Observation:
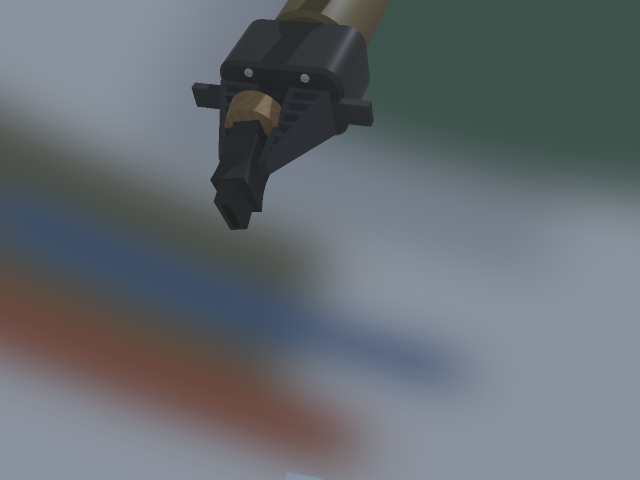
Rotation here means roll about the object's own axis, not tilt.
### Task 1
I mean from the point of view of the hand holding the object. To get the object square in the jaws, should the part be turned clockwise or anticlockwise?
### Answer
anticlockwise

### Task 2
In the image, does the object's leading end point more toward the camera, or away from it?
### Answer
toward
